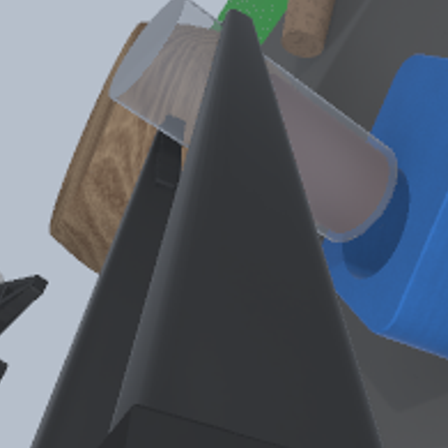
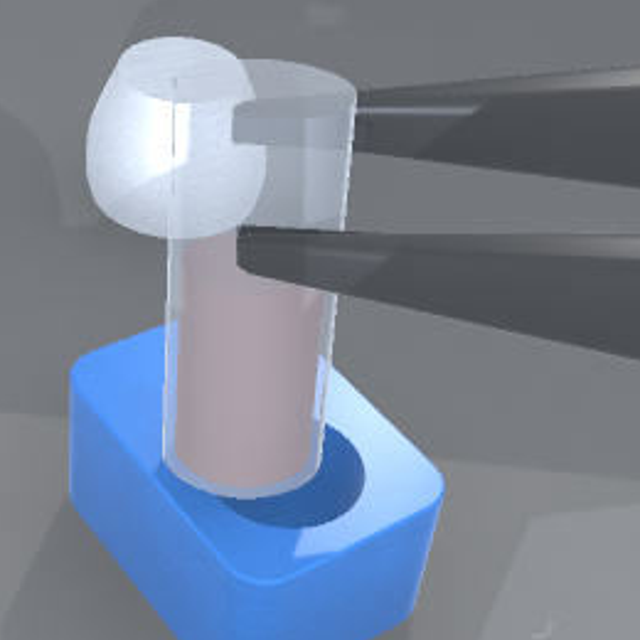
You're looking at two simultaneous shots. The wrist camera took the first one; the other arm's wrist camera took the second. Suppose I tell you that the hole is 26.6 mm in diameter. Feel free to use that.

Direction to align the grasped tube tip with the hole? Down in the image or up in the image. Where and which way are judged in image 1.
Down
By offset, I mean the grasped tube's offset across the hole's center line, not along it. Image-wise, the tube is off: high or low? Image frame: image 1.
High
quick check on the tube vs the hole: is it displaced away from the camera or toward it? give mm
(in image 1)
away from the camera, 6 mm
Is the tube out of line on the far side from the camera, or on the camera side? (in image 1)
On the far side from the camera, 6 mm.
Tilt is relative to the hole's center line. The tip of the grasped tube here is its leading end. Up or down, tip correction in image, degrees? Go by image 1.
Up 10°
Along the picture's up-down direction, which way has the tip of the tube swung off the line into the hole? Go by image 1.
Downward
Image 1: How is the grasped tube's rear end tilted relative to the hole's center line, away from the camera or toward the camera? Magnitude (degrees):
7 degrees toward
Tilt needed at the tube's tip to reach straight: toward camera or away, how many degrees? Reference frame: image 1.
Toward, 7°
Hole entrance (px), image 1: [374, 220]
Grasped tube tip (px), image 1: [359, 193]
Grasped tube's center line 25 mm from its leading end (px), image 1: [281, 139]
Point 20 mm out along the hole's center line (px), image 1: [298, 189]
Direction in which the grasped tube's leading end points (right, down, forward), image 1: [0.75, 0.56, 0.36]
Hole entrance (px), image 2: [285, 468]
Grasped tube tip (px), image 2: [241, 457]
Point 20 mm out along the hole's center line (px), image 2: [299, 378]
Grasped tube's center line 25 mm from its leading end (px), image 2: [250, 320]
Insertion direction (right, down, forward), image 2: [-0.11, 0.73, 0.68]
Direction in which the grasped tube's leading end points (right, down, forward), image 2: [-0.07, 0.86, 0.51]
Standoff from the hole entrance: 0.003 m
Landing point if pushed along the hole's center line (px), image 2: [240, 468]
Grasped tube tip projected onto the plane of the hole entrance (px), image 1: [369, 197]
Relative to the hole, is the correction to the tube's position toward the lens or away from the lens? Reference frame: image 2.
Away from the lens
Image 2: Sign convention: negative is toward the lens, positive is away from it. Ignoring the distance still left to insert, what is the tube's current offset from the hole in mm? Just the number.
-1
